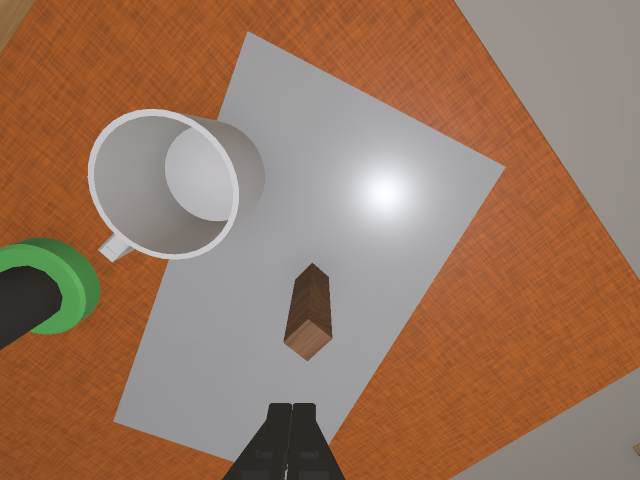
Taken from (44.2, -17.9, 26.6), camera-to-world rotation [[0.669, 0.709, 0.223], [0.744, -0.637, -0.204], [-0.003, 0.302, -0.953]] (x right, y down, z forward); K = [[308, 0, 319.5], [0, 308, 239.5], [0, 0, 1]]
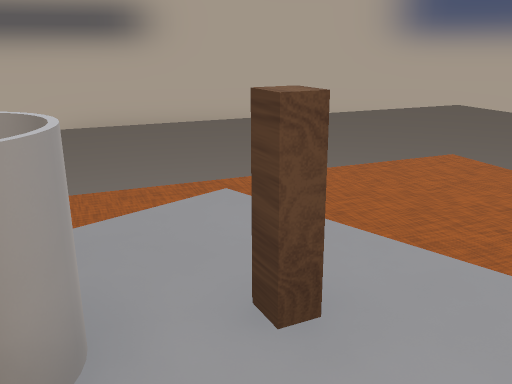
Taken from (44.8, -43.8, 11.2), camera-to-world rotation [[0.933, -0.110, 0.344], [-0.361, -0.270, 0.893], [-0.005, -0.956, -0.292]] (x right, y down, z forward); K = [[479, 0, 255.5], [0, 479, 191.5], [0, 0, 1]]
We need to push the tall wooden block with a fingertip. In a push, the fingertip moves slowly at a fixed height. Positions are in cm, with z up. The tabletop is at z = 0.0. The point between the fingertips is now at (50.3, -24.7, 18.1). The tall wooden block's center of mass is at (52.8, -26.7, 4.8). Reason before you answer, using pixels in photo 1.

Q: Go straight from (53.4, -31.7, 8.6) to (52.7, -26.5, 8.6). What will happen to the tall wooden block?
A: Center of mass: (310, 303)
Path: (262, 377) to (310, 329)
The push is 8.6 cm up, and the edge of the base is 1.2 cm past the center of mass.
Tipping takes table friction over about 0.1, and most tables have more.
Answer: It starts to tip over.
